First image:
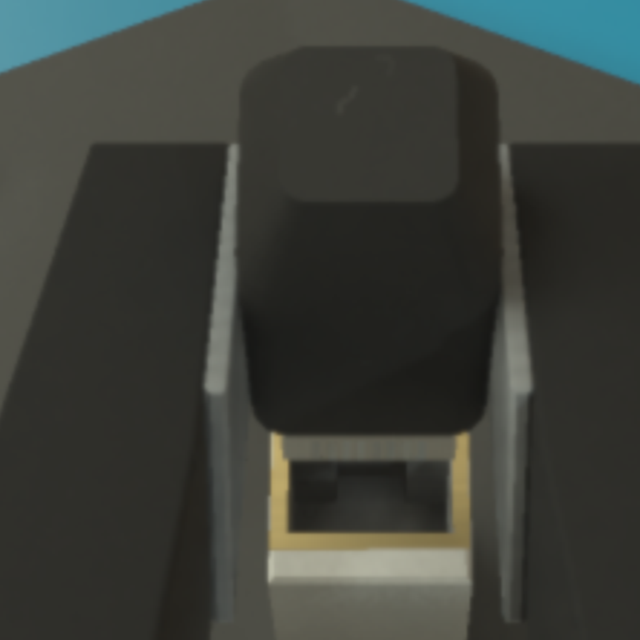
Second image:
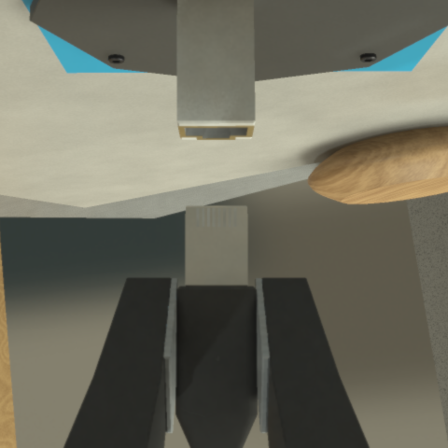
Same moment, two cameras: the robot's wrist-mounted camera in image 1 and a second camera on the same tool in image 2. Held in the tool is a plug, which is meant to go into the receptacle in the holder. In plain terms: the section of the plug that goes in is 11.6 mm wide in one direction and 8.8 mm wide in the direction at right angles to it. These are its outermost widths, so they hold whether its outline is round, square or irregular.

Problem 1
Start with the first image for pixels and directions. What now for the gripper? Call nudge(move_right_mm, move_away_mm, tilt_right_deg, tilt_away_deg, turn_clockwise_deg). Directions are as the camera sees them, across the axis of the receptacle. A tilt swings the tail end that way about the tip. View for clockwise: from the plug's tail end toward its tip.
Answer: nudge(0.0, 0.0, 0, 0, 0)
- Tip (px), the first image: (369,413)
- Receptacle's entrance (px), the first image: (370,485)
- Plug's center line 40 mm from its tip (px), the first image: (369,151)
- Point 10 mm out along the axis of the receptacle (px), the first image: (369,438)
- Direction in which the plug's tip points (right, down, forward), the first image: [0.00, 0.55, 0.83]
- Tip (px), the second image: (216,207)
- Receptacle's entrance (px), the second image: (216,131)
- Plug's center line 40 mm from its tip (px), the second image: (216,425)
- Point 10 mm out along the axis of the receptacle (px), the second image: (216,182)
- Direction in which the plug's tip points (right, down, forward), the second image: [0.00, -0.99, 0.17]
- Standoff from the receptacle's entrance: 15 mm
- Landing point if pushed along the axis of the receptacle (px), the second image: (216,131)
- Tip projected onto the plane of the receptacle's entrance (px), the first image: (370,485)
